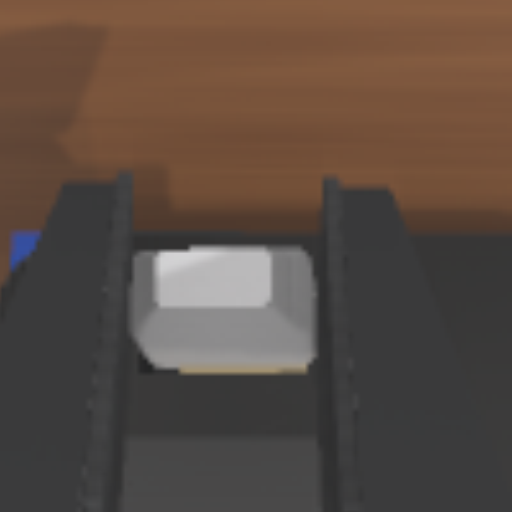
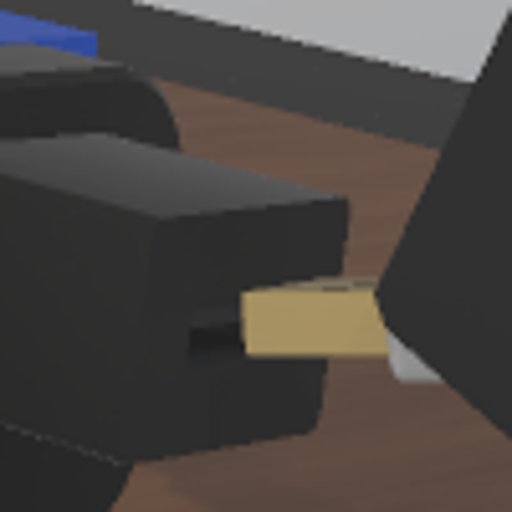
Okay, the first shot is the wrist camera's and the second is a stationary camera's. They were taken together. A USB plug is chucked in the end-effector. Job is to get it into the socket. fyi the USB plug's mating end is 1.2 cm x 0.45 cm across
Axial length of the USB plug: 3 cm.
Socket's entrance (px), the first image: x=201, y=350
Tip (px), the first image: x=243, y=350
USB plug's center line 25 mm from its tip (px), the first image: x=219, y=291
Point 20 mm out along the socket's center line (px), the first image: x=195, y=257
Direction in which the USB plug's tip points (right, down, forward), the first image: [0.05, 0.30, 0.95]
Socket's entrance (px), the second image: x=238, y=328
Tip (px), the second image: x=283, y=316
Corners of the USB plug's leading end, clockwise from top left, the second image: x=239, y=292, x=322, y=278, x=325, y=339, x=243, y=355
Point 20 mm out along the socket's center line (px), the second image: x=473, y=397
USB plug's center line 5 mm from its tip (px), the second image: x=345, y=316
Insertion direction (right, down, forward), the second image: [-0.70, -0.19, 0.69]
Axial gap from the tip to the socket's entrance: 6.3 mm
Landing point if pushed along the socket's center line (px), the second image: x=211, y=295
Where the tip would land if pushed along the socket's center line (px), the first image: x=244, y=376
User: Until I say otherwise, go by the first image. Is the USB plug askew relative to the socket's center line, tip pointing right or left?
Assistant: Right
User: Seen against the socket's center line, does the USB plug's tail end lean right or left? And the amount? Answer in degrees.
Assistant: Left, 4.9°
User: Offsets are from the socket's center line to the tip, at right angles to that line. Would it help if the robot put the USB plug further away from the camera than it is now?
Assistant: Yes
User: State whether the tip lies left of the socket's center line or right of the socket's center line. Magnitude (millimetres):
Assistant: Right, 4.1 mm
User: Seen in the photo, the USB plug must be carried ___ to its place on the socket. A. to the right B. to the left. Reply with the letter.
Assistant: B
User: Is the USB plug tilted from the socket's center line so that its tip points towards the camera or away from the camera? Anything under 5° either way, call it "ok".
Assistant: Away
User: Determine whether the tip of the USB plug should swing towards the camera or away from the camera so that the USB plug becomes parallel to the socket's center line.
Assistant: Towards
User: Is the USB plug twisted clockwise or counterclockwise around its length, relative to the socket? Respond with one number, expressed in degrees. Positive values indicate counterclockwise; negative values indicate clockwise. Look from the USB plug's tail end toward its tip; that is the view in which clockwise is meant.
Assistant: -0.2
